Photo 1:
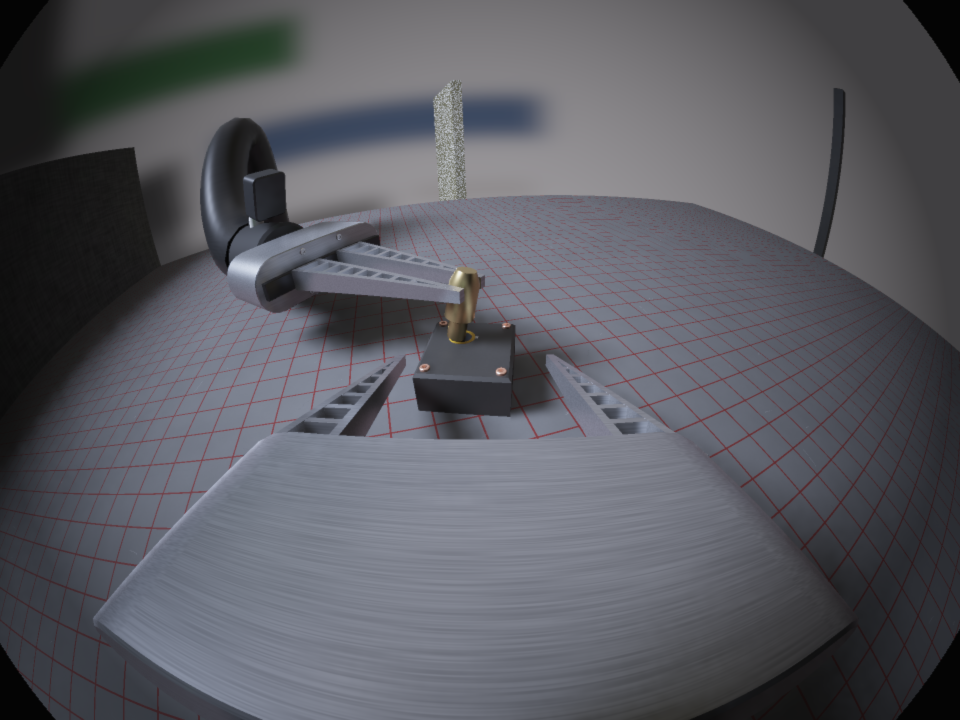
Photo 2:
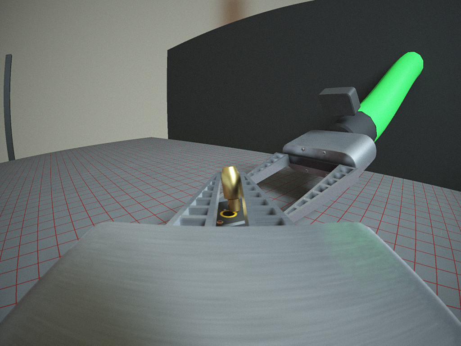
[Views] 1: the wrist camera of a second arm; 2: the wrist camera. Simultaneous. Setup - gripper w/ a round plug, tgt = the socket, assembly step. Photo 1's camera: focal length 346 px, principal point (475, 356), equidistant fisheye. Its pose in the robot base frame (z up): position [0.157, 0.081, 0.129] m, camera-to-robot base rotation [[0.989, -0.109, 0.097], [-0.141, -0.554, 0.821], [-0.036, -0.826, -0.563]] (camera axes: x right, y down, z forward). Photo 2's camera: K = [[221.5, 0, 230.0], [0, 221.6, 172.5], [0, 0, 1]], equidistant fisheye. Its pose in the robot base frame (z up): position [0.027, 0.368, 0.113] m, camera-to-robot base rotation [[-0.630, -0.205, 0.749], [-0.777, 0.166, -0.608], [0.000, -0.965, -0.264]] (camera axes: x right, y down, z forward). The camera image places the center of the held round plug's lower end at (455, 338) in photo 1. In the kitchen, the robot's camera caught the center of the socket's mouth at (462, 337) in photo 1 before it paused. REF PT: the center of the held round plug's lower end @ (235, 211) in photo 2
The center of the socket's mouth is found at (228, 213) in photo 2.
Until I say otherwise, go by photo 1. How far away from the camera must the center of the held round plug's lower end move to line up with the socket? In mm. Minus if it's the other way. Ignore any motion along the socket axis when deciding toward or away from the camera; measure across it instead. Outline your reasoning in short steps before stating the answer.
Photo 1: tip at (455, 338), socket at (462, 337)
Photo 2: tip at (235, 211), socket at (228, 213)
Let g be the gap along the axis, d the offset away from photo 1's camera, and s the offset to the right in photo 1
s ≈ -3.7 mm
In photo 1 it looks -0.6 mm out along the axis: 0.86 g + 0.52 d + 0.01 s = -0.6
In photo 2 it looks 5.9 mm across the axis (right is positive): -0.82 d - 0.57 s = 5.9
Solving: g = 2.1 mm, d = -4.6 mm
So: +4.6
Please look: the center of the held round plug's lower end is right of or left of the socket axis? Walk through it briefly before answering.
Tip at (455, 338), socket at (462, 337)
Gap along the axis ≈ 2.1 mm
Pushed straight in, it lands at (456, 341)
Its miss has a component of 6.4 px left
Scale that way ≈ 1.73 px/mm
Offset = 6.4 / 1.73 = 3.7 mm
So: Left
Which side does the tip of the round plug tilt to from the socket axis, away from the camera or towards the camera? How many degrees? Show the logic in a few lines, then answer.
If it were straight, the round plug would be seen about 59° from end-on
It's seen about 61° from end-on
Its top leans 61 - 59 = 2° away from the camera, so its tip points towards the camera
So: Towards, 2°
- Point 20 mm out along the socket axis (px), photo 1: (460, 306)
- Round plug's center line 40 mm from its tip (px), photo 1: (466, 272)
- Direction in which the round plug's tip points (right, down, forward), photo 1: [-0.16, 0.84, 0.52]
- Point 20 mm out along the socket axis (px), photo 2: (228, 193)
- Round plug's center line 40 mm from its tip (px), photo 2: (229, 167)
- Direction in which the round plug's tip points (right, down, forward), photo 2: [0.13, 0.98, 0.11]
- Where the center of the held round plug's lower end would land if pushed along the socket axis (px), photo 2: (235, 213)
